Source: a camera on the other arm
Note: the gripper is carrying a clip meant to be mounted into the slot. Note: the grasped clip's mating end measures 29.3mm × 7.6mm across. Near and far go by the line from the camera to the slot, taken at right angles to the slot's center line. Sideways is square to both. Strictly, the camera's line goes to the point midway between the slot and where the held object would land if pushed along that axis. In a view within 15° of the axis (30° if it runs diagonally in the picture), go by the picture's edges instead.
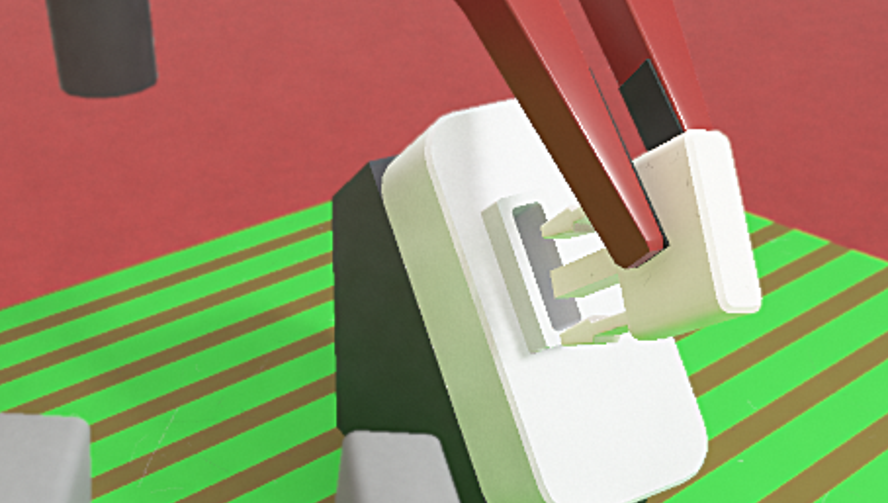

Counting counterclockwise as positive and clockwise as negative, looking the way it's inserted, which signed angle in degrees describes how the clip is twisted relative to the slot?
-12°

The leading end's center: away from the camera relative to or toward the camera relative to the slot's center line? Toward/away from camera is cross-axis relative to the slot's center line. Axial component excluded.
Toward

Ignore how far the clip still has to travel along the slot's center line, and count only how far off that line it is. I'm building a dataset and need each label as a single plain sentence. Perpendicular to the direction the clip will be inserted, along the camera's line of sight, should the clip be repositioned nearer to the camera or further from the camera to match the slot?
It should be repositioned further from the camera.

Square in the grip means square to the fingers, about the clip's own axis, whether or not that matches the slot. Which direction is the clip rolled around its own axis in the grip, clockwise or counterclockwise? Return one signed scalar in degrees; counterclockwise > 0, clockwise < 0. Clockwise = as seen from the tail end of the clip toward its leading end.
-9

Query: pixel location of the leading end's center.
x=564, y=285

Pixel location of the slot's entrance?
x=547, y=266

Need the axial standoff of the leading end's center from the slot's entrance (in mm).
15.7 mm

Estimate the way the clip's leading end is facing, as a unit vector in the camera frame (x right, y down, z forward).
[-0.42, 0.21, 0.88]

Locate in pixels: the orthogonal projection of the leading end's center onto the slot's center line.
x=587, y=246

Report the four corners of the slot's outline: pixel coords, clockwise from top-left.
x=510, y=208, x=540, y=200, x=584, y=323, x=554, y=333

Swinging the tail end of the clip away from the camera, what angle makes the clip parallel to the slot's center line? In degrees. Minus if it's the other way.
-7

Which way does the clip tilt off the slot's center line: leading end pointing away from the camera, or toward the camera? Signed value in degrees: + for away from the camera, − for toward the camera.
-7

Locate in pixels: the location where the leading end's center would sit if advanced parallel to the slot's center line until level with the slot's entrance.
x=525, y=302
